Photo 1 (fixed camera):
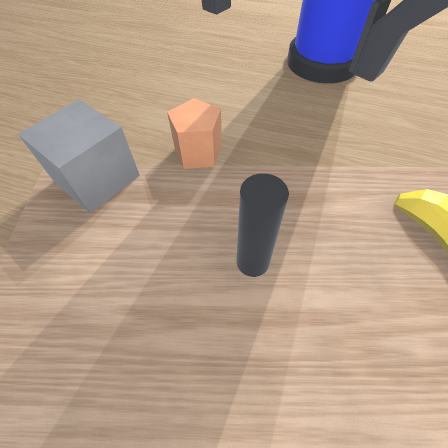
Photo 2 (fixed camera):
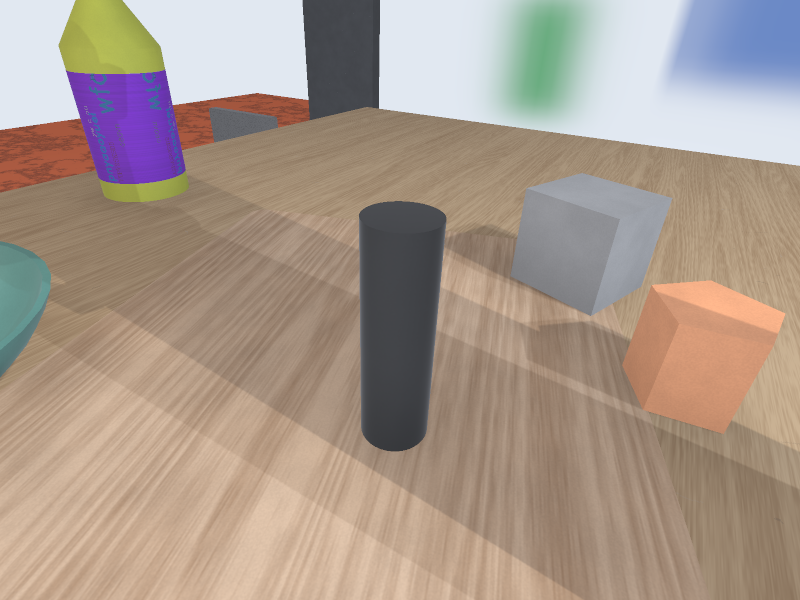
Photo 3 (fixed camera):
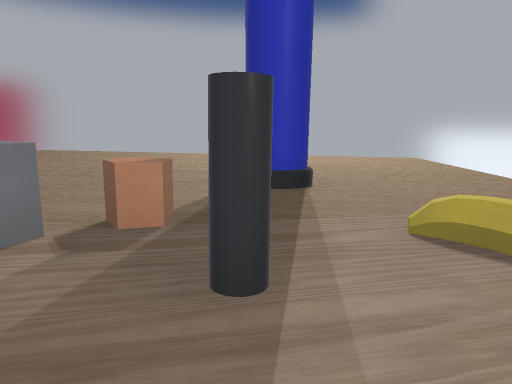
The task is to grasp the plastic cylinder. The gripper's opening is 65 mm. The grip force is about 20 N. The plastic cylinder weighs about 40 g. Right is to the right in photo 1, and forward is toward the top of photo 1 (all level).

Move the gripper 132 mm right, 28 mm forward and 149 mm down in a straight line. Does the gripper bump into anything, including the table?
Yes.
